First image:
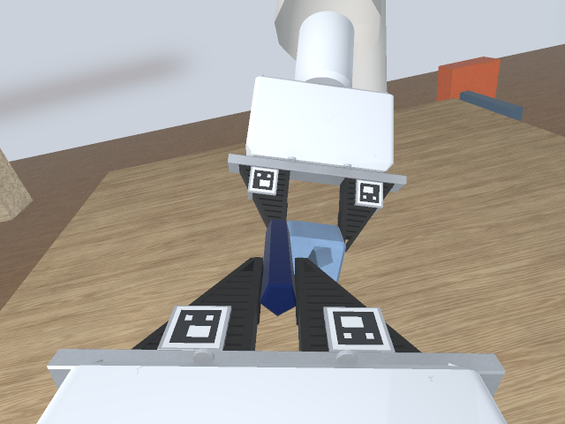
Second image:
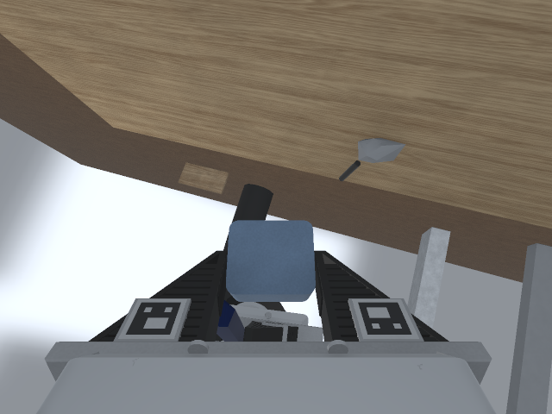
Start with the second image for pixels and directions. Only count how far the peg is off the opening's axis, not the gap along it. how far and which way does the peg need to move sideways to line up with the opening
25.3 mm right
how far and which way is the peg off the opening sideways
25.3 mm left
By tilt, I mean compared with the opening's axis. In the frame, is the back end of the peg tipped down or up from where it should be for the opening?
down
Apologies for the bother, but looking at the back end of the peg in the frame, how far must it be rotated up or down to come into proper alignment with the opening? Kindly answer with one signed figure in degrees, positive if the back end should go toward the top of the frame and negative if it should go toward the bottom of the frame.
+6°
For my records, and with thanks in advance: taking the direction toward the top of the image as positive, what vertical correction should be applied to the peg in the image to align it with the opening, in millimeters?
+14.2 mm
